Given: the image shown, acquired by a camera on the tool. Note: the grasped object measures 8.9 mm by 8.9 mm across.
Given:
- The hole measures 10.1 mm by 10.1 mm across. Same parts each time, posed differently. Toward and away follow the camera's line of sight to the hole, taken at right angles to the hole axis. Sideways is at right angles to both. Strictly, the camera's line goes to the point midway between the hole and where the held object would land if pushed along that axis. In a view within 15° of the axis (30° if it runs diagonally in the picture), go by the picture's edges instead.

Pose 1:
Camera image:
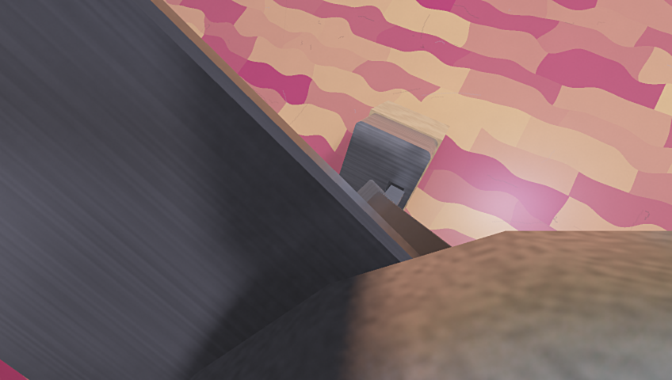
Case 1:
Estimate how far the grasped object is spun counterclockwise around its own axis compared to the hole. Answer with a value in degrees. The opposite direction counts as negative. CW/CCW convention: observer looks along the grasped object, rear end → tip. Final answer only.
0

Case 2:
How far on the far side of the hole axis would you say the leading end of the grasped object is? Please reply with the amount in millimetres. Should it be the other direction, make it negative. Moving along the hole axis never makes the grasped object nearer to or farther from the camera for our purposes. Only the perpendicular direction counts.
+0.4

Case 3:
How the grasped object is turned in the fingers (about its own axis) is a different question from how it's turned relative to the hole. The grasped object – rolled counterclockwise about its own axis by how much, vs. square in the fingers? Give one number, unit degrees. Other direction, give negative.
+26

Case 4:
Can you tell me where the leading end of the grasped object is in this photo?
x=395, y=194

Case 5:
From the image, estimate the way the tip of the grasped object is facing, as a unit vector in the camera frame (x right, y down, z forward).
[0.49, -0.43, 0.75]

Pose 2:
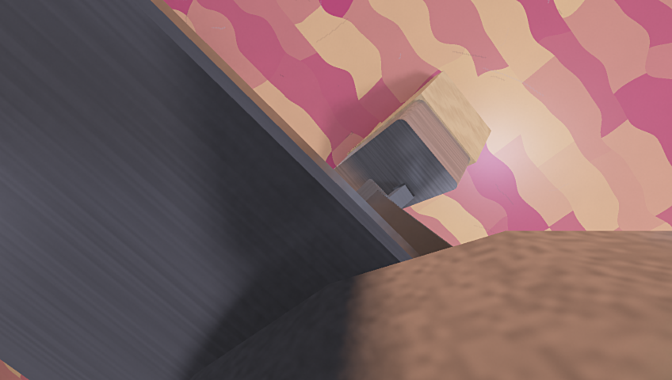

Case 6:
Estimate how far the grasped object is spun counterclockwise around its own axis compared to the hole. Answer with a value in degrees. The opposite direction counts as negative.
+2

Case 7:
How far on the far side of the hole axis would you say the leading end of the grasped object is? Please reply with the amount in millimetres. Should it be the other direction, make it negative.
-2.2

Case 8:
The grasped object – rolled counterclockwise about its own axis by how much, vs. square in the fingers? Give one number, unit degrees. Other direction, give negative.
+1

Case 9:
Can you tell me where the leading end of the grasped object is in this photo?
x=404, y=193

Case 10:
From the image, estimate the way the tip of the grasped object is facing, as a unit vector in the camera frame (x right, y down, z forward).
[0.72, -0.48, 0.50]

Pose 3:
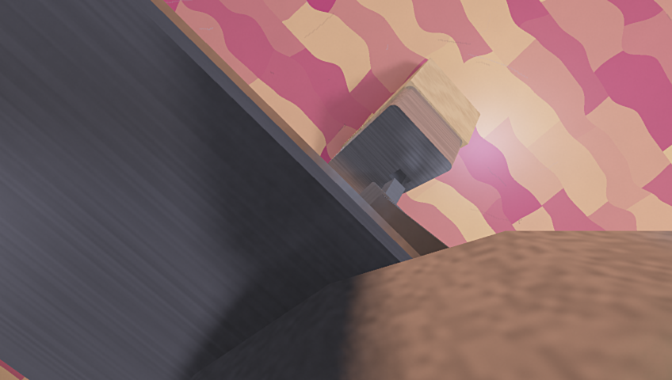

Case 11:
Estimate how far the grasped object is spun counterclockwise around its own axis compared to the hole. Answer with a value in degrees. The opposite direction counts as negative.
0

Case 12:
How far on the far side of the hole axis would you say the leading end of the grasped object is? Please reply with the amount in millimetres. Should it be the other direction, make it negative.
0.0

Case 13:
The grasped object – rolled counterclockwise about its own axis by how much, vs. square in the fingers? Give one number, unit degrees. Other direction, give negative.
0

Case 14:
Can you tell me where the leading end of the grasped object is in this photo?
x=394, y=186

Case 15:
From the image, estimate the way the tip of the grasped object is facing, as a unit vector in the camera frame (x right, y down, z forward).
[0.51, -0.63, 0.59]

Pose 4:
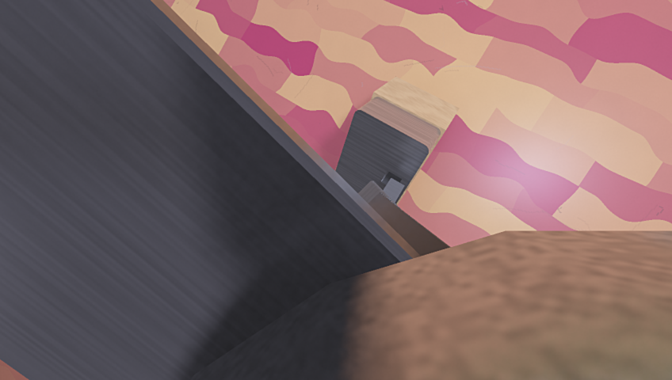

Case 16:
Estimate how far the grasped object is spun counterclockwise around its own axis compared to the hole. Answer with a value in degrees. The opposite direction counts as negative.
-1

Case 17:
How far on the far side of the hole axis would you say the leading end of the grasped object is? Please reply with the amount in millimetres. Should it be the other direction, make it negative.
-2.2

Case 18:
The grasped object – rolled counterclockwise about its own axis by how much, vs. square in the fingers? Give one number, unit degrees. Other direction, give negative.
+22

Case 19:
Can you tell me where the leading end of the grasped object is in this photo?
x=395, y=186

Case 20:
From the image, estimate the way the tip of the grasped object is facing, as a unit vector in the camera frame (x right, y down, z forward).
[0.51, -0.63, 0.59]

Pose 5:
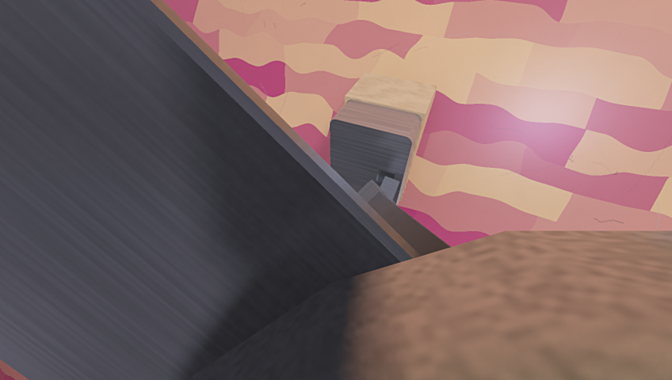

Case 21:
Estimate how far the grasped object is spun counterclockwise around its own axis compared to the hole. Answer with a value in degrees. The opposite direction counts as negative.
-6

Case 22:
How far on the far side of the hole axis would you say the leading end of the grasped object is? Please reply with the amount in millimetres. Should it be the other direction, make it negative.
+0.1

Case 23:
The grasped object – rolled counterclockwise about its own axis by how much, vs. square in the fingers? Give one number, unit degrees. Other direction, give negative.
+28

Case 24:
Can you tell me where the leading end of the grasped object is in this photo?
x=390, y=183

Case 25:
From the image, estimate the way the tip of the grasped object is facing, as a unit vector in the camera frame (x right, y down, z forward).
[0.41, -0.67, 0.62]
